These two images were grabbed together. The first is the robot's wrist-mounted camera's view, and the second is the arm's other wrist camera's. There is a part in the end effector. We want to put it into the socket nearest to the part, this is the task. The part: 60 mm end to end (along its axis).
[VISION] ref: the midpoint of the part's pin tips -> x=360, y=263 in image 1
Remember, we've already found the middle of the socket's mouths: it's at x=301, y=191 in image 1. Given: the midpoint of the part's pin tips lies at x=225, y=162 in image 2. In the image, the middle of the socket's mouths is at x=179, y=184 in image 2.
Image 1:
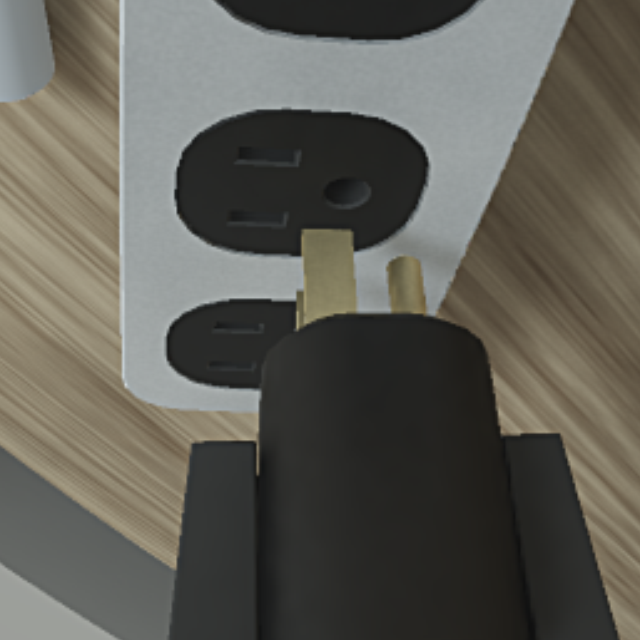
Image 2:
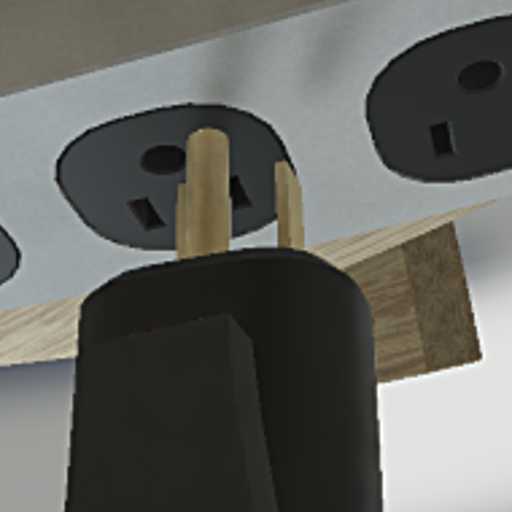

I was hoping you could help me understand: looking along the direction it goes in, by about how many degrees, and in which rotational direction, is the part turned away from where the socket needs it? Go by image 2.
4° counterclockwise
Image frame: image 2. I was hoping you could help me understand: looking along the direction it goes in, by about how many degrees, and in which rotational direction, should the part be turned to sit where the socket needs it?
4° clockwise
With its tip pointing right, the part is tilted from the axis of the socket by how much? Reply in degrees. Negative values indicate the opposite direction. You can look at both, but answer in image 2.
4
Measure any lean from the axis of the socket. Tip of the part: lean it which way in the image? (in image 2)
Left
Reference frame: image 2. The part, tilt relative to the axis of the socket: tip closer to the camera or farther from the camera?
closer
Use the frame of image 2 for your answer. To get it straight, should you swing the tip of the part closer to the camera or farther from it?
farther
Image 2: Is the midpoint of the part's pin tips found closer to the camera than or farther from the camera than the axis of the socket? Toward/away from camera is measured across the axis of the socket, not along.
closer
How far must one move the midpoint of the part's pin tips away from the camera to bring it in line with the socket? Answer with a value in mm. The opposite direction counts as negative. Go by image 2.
10.9
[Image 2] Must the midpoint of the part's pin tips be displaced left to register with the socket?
yes
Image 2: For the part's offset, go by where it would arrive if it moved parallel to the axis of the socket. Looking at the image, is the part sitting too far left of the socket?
No
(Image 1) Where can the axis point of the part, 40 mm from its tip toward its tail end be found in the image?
x=379, y=539
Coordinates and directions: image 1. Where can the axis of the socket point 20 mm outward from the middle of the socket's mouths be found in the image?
x=308, y=324
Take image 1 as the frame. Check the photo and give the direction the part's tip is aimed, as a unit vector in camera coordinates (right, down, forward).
[0.02, -0.68, 0.73]
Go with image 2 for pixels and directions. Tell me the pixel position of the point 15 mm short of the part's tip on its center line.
x=226, y=273
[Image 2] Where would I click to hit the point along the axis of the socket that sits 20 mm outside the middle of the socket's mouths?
x=188, y=318
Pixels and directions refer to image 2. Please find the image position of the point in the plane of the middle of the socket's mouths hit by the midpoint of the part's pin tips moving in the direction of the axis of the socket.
x=222, y=130
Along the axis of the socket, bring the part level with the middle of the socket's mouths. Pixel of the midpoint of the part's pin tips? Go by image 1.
x=357, y=234
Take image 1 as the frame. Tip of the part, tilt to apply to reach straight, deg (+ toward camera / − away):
5°
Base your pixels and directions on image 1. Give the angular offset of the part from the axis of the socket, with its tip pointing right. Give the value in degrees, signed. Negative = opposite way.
1
